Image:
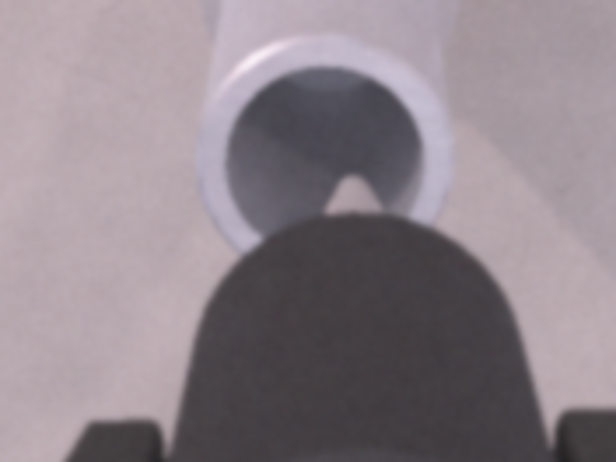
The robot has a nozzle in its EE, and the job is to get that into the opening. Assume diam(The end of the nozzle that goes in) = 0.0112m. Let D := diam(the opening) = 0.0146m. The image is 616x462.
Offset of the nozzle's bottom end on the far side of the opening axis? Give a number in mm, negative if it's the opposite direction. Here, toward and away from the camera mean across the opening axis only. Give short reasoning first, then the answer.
Leading end at (353, 192), opening at (324, 164)
Gap along the axis ≈ 3.4 mm
Pushed straight in, it lands at (353, 177)
Its miss has a component of 12.4 px away from the camera
Scale that way ≈ 13.26 px/mm
Offset = 12.4 / 13.26 = 0.9 mm
=> 0.9
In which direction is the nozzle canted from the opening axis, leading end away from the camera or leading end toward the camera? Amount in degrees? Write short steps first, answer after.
If it were straight, the nozzle would be seen about 18° from end-on
It's seen about 12° from end-on
Its tail end leans 18 - 12 = 6° toward the camera, so its leading end points away from the camera
=> Away, 6°
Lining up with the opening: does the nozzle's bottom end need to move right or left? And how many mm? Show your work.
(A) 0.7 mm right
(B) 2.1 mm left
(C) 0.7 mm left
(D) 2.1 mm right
Leading end at (353, 192), opening at (324, 164)
Gap along the axis ≈ 3.4 mm
Pushed straight in, it lands at (353, 177)
Its miss has a component of 28.8 px right
Scale that way ≈ 13.71 px/mm
Offset = 28.8 / 13.71 = 2.1 mm
=> B
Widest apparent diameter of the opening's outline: 200 px
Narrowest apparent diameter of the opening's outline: 193 px
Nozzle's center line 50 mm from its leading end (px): (358, 399)
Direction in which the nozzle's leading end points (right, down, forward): [0.02, -0.38, 0.93]
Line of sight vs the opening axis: 18°
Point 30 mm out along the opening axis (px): (321, 316)
